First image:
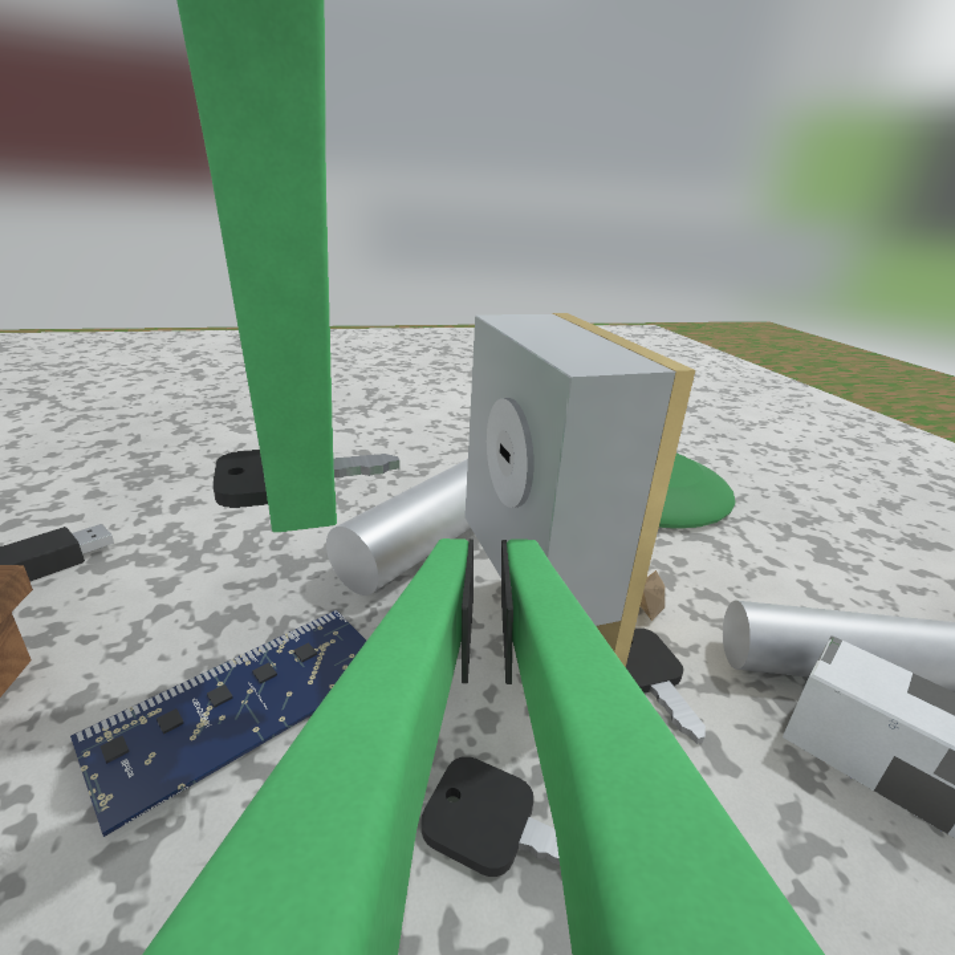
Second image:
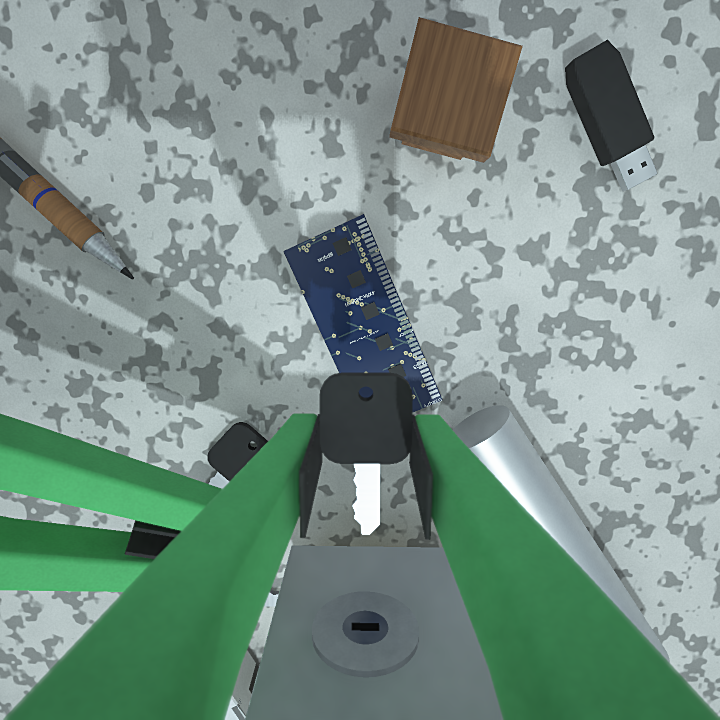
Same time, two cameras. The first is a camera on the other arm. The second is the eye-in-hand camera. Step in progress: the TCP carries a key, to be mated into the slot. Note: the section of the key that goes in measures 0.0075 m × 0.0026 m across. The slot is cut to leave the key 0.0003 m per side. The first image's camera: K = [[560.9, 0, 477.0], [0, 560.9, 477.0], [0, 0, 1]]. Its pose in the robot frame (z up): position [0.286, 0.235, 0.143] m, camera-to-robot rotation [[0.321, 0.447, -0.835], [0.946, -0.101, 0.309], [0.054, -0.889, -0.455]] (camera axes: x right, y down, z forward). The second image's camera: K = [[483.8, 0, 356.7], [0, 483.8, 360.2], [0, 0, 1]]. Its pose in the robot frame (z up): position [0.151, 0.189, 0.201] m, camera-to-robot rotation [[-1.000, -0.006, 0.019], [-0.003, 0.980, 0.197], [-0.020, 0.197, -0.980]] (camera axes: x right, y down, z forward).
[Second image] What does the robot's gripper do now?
It's lined up and straight, so guide it straight in.
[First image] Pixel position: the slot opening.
(504, 453)
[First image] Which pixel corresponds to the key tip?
(399, 462)
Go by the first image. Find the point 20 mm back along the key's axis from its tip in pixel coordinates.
(323, 469)
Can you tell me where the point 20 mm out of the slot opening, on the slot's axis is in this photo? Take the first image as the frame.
(438, 459)
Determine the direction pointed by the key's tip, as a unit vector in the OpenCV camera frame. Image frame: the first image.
[0.94, -0.10, 0.32]
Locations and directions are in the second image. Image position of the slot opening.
(365, 626)
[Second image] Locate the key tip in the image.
(365, 531)
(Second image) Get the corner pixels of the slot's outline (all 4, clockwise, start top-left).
(351, 622), (379, 623), (379, 631), (351, 630)
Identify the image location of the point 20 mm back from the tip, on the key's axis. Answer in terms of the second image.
(365, 465)
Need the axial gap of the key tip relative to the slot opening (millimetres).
30.9
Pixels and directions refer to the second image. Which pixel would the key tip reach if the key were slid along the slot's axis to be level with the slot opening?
(365, 627)
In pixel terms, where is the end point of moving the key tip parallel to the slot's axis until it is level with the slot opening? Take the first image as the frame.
(505, 452)
